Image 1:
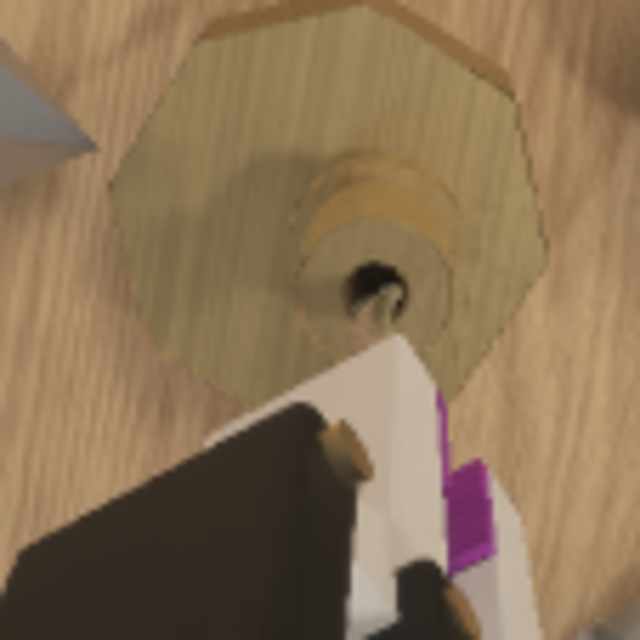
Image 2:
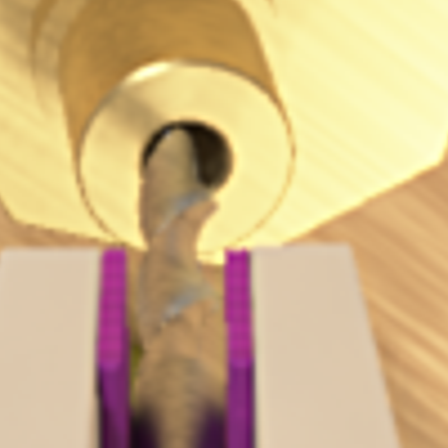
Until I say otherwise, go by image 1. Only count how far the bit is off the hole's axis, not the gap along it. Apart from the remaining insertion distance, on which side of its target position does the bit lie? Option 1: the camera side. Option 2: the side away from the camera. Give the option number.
2
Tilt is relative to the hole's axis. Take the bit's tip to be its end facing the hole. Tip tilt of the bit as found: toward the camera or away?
As found, the tip is tilted 7° toward the camera.
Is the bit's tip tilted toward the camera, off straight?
Yes.
